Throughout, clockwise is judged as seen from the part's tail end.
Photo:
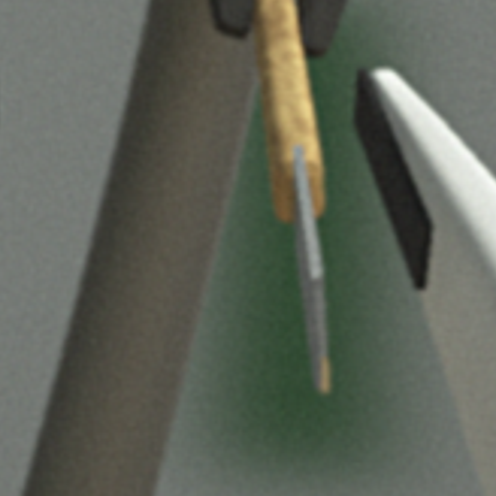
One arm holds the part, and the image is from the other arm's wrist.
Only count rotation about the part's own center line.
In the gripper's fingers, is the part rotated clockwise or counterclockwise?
Clockwise
